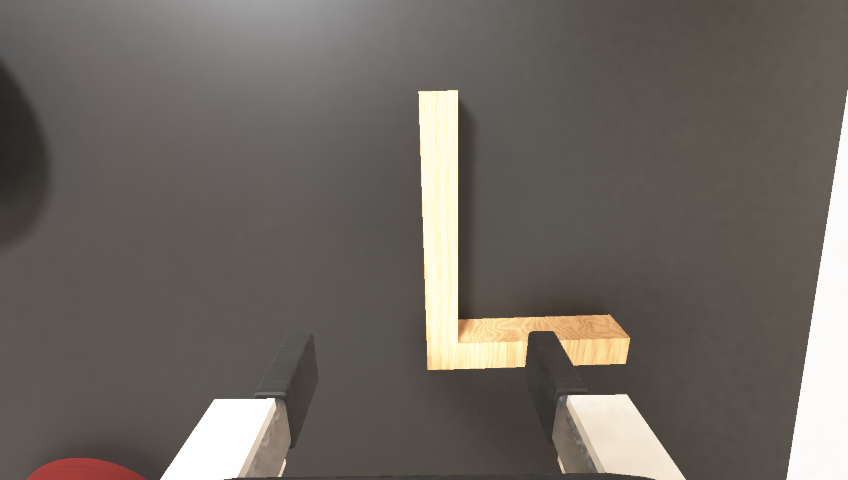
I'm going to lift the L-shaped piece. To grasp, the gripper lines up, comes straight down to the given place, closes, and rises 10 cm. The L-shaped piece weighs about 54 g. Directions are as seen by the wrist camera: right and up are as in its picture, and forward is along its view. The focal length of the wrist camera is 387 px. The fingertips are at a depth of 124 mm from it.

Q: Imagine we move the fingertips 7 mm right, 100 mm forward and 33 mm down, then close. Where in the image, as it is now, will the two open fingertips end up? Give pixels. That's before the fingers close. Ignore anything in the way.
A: (377, 362) and (493, 361)

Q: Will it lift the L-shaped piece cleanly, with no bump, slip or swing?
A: No
